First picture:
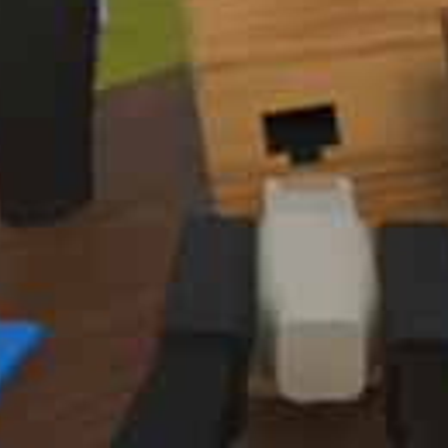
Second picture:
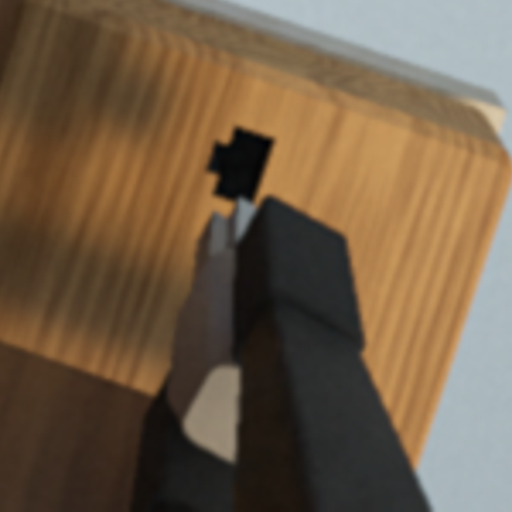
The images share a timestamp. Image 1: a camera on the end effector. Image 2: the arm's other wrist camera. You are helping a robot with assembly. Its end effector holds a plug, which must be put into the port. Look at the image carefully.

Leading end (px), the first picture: (307, 201)
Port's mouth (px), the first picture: (301, 129)
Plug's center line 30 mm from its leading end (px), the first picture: (319, 335)
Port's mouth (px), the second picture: (243, 167)
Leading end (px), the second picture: (240, 243)
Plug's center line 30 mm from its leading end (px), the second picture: (233, 388)
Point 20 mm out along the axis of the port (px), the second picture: (242, 226)
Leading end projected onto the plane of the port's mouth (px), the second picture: (241, 174)
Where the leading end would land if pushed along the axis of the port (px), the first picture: (308, 128)
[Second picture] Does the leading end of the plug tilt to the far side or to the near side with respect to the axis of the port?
Near side
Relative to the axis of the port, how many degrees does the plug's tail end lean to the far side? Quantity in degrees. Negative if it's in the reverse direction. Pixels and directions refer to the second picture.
3
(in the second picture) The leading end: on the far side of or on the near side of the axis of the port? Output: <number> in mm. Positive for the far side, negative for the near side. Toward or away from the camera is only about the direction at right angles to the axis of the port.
1.1
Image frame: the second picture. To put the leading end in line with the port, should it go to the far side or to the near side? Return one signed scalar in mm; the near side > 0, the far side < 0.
1.1
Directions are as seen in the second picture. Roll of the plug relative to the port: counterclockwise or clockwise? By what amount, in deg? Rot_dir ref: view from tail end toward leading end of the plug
Clockwise, 10 degrees
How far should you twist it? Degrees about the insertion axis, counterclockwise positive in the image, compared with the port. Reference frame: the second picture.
+10
